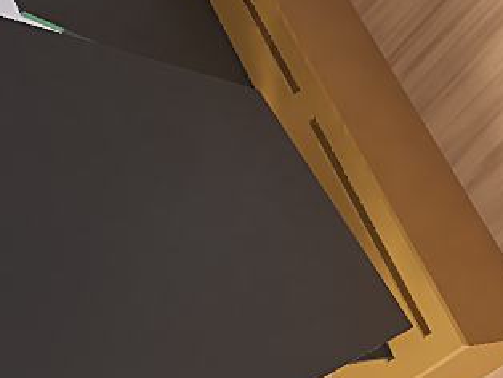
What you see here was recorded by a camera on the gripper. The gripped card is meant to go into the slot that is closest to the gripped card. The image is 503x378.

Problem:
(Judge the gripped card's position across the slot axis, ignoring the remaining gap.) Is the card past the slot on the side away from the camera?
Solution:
No
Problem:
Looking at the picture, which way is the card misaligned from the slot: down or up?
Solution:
Up
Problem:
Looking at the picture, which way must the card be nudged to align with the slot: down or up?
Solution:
Down
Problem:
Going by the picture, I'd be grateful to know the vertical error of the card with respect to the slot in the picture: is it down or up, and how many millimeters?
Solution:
Up, 0.9 mm
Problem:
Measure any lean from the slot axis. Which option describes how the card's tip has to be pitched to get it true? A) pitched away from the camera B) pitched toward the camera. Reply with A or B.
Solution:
B
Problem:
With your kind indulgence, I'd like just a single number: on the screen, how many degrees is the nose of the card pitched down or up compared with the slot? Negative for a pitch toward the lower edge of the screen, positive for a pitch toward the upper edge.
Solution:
+8°
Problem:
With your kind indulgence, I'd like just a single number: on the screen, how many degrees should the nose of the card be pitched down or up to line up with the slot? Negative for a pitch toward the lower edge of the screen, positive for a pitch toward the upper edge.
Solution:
-8°
